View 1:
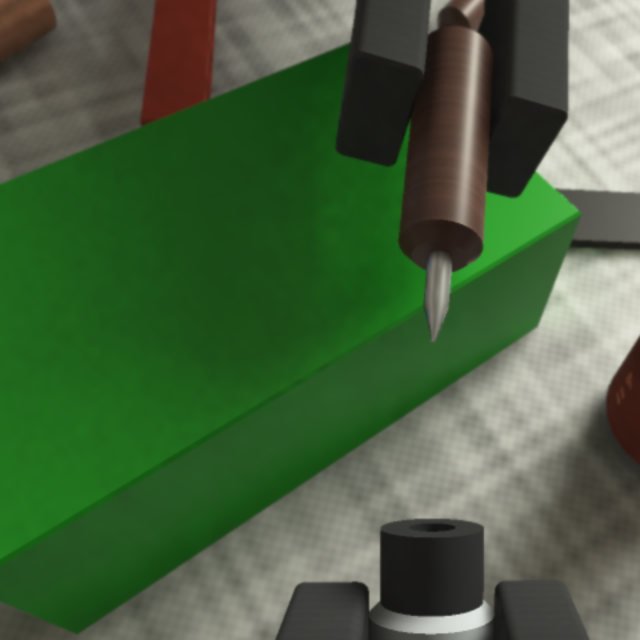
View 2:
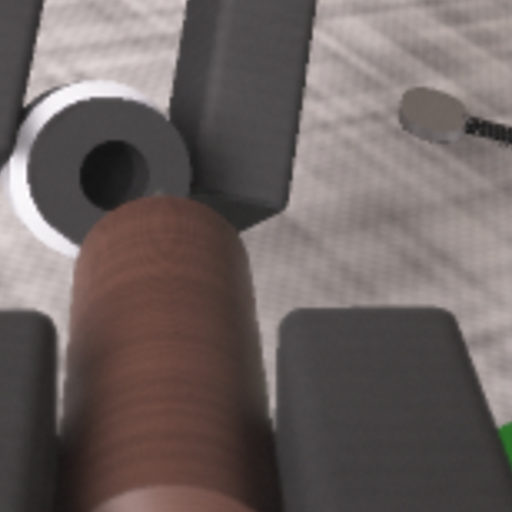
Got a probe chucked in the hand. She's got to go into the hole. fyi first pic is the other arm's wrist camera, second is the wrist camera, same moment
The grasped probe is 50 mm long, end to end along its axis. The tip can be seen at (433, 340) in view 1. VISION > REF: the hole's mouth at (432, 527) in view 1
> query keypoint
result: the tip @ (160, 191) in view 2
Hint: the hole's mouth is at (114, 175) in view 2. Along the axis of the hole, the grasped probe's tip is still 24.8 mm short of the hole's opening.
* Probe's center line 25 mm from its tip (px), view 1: (445, 184)
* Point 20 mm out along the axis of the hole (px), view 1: (433, 377)
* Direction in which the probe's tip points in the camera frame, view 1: [-0.06, 0.94, -0.33]
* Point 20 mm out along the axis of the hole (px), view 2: (149, 187)
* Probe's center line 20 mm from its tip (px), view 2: (163, 316)
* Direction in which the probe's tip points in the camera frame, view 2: [-0.05, -0.25, 0.97]
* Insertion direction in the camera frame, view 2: [-0.21, 0.09, 0.97]
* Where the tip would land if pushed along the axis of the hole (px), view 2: (114, 175)
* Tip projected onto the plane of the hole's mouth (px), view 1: (432, 527)
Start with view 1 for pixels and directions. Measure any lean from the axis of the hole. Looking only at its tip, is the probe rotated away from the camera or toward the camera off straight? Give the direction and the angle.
Toward the camera, 21°
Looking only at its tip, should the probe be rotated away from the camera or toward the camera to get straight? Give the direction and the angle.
Away from the camera, 21°
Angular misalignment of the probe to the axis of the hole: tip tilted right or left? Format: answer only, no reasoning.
Left
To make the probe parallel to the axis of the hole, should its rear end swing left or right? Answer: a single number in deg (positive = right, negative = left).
-4
